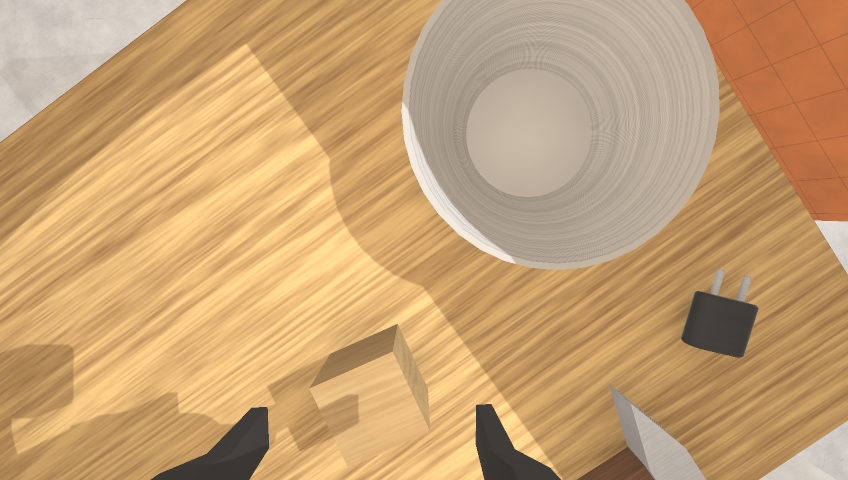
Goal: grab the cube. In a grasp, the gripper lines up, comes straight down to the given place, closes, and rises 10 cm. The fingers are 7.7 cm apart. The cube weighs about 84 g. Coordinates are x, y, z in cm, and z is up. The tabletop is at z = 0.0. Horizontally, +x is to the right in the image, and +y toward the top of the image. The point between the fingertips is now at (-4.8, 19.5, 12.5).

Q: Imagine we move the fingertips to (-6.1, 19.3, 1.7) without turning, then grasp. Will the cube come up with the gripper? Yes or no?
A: No

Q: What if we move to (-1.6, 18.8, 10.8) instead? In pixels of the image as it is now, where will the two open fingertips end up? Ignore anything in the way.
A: (361, 421) and (545, 418)

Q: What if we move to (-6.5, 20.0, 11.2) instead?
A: (236, 398) and (428, 396)

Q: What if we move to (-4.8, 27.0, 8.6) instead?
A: (296, 222) and (464, 221)

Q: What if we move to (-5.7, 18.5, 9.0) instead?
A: (278, 405) and (445, 403)

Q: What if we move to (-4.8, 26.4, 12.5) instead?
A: (261, 241) and (477, 239)

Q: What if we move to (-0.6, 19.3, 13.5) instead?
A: (377, 449) and (598, 446)

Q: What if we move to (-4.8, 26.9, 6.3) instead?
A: (310, 221) and (459, 220)
